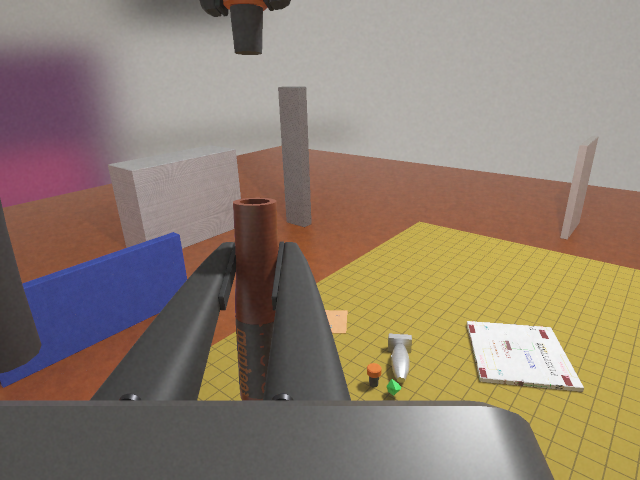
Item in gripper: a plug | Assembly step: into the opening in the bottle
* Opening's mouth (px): (254, 201)
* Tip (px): (248, 53)
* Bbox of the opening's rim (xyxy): [239, 198, 269, 204]
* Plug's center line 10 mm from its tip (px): (247, 22)
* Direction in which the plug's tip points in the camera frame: [0.00, 0.96, 0.28]
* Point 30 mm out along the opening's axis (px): (251, 121)
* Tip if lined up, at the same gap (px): (248, 53)
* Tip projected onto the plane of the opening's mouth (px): (254, 201)

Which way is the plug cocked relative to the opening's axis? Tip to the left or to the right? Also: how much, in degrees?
0°

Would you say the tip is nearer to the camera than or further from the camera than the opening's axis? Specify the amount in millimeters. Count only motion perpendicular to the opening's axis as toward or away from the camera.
0.0 mm
